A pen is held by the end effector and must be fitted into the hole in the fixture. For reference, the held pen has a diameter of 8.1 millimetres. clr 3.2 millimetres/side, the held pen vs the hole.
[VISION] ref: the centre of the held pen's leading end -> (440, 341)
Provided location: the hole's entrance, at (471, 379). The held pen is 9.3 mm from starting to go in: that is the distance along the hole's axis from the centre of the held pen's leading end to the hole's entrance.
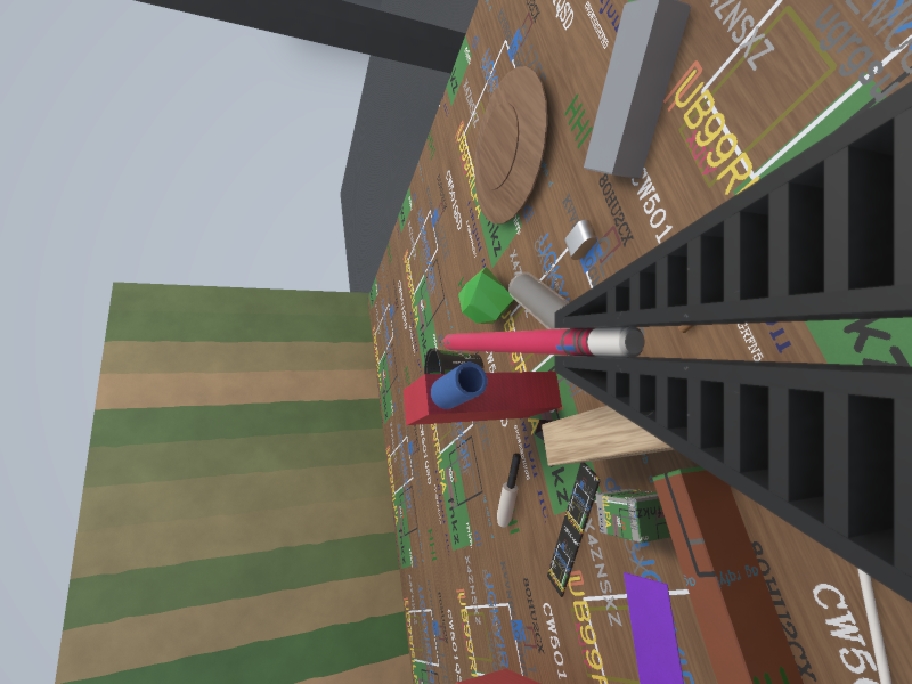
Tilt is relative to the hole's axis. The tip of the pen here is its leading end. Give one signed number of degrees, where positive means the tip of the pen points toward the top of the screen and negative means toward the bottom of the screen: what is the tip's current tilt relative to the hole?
17
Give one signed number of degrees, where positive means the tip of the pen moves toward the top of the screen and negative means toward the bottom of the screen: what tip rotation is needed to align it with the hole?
-17
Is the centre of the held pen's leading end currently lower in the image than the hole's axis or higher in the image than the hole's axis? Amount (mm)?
16.3 mm higher
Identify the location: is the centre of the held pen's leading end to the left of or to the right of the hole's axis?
left
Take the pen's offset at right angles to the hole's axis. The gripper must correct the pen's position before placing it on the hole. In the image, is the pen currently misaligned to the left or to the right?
To the left
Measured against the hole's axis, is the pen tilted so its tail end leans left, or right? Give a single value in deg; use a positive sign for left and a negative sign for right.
0
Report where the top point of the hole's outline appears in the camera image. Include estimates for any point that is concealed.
(471, 366)
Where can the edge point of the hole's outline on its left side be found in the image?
(459, 378)
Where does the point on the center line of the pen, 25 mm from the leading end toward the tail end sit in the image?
(457, 341)
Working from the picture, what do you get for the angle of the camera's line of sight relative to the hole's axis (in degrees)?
27
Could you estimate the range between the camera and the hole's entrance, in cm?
27.5 cm
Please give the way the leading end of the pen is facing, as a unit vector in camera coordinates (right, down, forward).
[-0.36, 0.00, 0.93]
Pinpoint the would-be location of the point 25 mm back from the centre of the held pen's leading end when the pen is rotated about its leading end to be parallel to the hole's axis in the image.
(458, 327)
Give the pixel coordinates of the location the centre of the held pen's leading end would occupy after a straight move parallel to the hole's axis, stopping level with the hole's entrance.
(434, 346)
